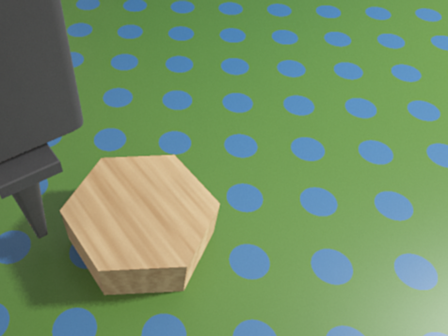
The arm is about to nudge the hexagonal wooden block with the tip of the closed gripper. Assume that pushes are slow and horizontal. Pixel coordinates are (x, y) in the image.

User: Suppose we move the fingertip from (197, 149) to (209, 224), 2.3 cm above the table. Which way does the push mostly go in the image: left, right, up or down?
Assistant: down

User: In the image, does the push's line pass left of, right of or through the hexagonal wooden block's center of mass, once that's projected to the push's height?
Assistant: Right of it

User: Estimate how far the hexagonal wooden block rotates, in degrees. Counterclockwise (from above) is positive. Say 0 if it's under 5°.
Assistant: -18
